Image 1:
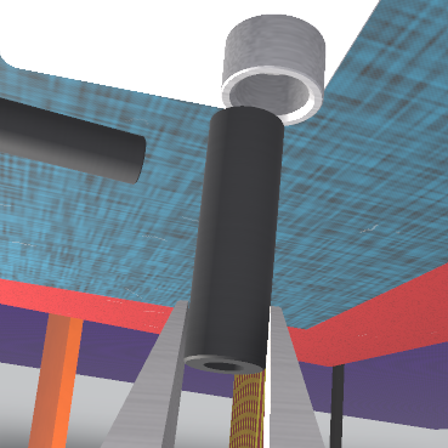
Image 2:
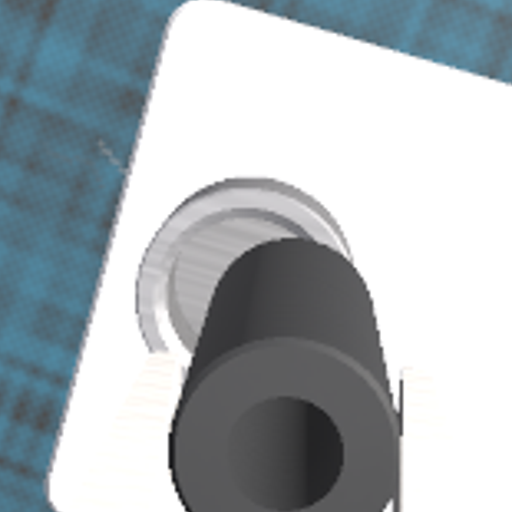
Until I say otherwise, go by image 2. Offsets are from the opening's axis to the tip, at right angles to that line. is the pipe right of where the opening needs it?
yes

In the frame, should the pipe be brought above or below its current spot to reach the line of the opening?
Above

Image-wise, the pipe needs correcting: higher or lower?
Higher

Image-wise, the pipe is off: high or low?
Low
